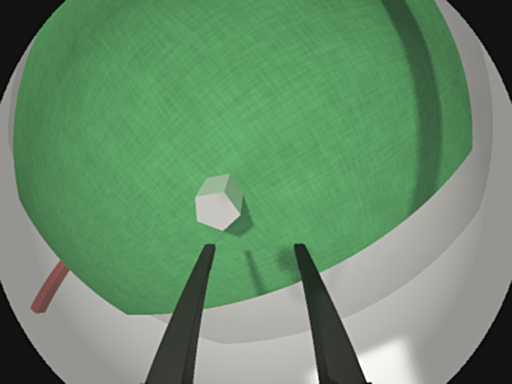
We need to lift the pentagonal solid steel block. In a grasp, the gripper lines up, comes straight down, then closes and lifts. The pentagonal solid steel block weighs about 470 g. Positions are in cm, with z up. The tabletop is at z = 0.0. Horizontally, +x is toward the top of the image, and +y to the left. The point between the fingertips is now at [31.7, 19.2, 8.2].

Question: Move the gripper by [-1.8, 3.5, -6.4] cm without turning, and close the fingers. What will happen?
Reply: It slips out as the fingers close.

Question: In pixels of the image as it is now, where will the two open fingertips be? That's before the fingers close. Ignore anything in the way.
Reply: [198, 215] and [251, 216]
